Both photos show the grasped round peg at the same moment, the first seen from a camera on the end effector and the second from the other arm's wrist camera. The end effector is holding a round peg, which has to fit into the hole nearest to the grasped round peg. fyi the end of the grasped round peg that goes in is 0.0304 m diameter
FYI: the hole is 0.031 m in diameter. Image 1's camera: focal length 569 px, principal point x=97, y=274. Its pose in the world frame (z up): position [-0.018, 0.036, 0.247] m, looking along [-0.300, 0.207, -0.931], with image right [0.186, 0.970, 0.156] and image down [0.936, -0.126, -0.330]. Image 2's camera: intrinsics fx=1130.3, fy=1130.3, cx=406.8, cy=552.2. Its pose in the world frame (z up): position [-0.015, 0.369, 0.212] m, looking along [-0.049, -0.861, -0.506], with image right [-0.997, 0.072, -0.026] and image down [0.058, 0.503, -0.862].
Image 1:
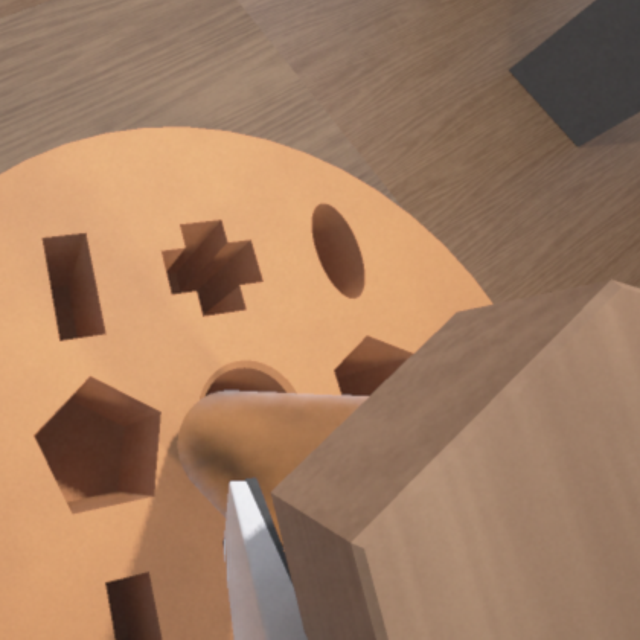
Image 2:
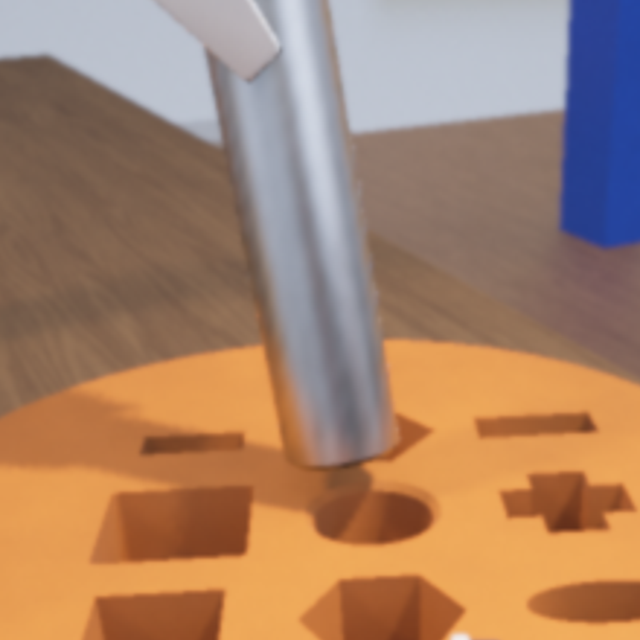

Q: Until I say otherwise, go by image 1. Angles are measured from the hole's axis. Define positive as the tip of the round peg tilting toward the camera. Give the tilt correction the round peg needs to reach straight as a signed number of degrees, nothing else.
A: 11
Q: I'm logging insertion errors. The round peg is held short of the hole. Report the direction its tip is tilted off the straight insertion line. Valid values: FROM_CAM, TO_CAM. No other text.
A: FROM_CAM
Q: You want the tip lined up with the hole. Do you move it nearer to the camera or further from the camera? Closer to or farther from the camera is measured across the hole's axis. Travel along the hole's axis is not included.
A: Further
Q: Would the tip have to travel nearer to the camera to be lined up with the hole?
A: No
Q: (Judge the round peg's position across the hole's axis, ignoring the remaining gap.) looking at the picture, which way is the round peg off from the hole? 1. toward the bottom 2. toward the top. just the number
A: 1
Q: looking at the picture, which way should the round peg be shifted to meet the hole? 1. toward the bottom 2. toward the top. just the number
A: 2
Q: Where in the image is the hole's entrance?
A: x=252, y=416
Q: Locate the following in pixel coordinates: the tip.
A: x=229, y=444
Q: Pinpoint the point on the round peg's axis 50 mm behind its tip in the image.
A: x=285, y=470
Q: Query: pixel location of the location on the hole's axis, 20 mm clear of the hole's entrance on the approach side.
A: x=281, y=409
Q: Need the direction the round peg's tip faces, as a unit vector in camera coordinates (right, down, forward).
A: [0.01, 0.19, 0.98]
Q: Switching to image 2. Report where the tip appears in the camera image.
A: x=343, y=455
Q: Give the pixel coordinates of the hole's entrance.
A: x=372, y=511
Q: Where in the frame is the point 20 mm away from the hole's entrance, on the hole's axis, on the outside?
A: x=369, y=440
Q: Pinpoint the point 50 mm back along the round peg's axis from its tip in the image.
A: x=308, y=260
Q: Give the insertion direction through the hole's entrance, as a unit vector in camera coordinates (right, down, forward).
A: [0.03, 0.86, 0.51]
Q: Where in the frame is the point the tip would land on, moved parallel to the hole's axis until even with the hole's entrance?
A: x=345, y=489
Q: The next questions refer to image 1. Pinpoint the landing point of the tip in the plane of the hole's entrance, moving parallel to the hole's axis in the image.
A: x=217, y=446
